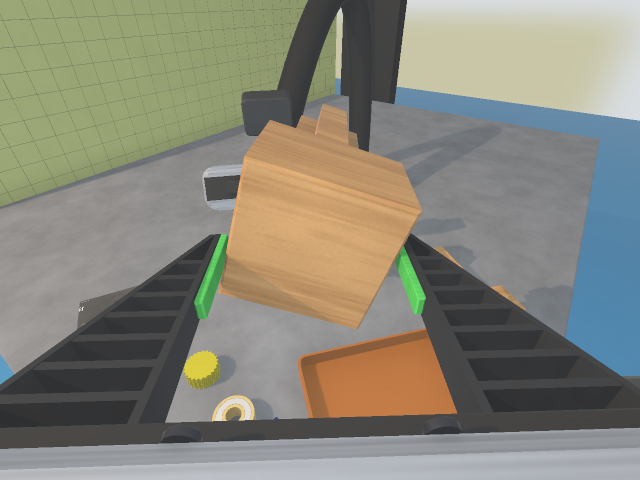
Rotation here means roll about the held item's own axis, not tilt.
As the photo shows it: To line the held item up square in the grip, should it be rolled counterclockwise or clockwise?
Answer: Counterclockwise
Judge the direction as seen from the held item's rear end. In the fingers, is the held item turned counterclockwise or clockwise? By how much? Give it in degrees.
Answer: Clockwise, 17°
